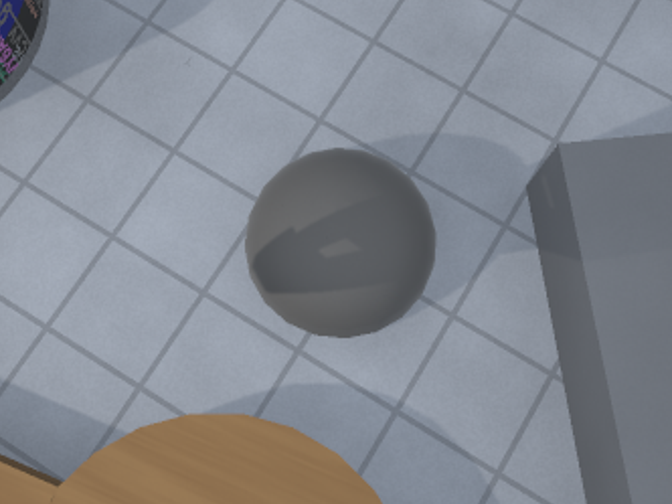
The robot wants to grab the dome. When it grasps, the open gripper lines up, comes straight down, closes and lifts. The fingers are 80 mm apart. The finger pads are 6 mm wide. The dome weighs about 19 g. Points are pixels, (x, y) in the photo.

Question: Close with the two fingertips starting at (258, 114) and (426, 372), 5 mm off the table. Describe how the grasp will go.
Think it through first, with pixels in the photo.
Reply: Way in: clear.
The fingers overlap it by 19 mm from their tips.
Width at the pads: 46 mm
Once gripped, the pads press on it about 15° from head-on.
Weight: about 19 g
Center of mass: (341, 233), 1 mm horizontally from the middle of where it's gripped
The pads can hold that.
Answer: It's held firmly, and lifts cleanly.
